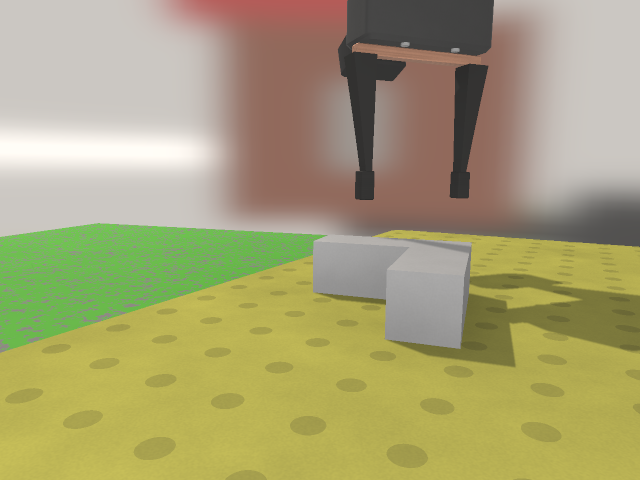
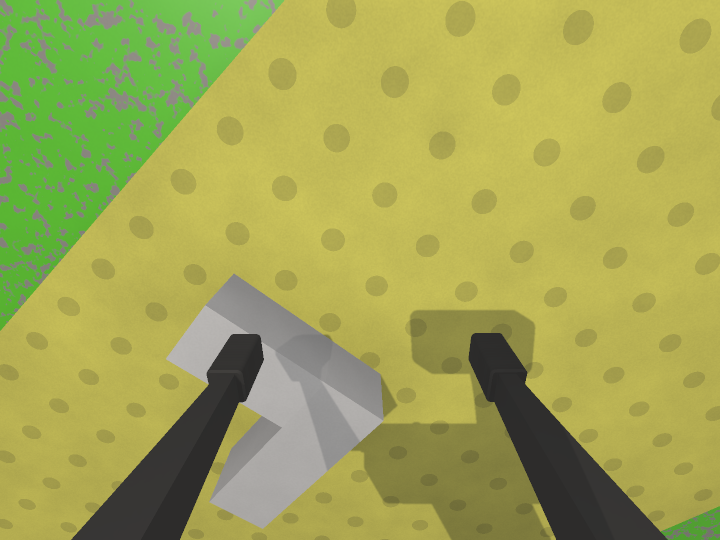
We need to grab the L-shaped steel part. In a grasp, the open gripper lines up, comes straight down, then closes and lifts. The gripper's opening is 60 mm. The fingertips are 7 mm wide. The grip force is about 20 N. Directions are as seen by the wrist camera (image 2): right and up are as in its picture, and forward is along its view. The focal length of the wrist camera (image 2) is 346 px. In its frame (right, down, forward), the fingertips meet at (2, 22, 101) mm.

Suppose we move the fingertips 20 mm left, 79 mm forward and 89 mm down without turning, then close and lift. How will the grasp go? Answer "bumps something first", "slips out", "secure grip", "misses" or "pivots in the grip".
bumps something first
